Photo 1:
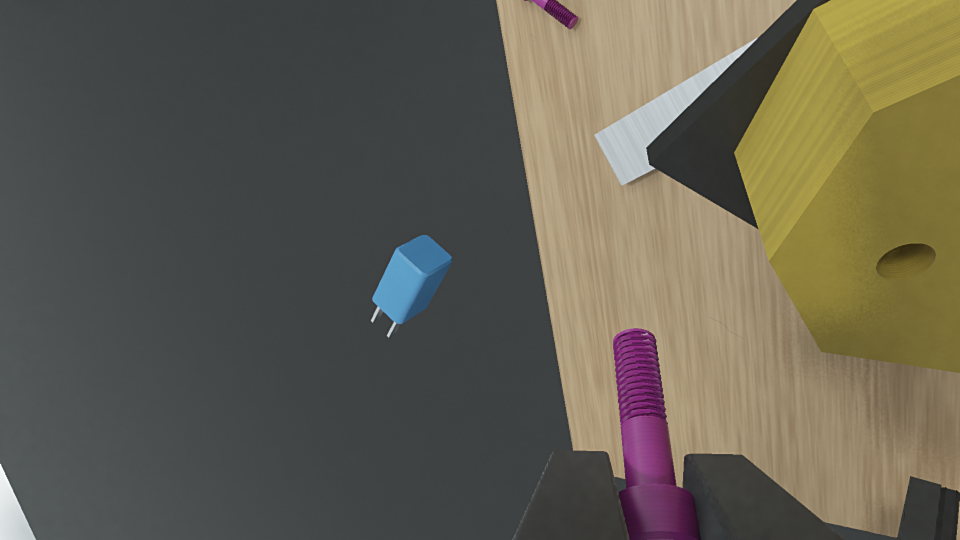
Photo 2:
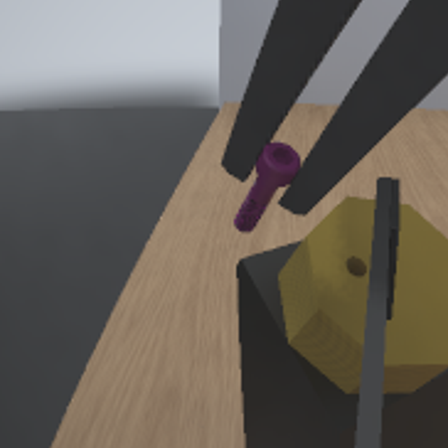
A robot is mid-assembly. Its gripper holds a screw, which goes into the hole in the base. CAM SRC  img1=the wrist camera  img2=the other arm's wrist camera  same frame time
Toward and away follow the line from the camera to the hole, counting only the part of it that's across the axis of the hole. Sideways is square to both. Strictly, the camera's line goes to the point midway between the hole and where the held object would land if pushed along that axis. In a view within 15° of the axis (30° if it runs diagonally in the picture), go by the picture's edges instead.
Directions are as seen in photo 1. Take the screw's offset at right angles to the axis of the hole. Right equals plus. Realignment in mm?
34.7 mm
